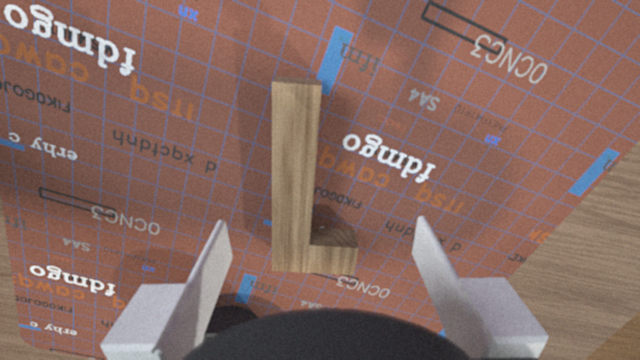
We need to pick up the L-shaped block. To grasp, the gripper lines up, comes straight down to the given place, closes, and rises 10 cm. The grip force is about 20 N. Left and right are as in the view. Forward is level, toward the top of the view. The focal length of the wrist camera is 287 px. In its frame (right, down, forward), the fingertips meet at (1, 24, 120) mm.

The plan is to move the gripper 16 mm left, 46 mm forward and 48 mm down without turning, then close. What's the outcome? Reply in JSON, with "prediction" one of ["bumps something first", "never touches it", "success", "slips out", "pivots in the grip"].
{"prediction": "success"}

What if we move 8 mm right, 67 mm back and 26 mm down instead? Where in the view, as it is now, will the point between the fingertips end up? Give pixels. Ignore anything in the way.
(333, 297)

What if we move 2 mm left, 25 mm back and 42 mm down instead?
(317, 224)

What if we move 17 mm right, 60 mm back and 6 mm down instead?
(352, 318)
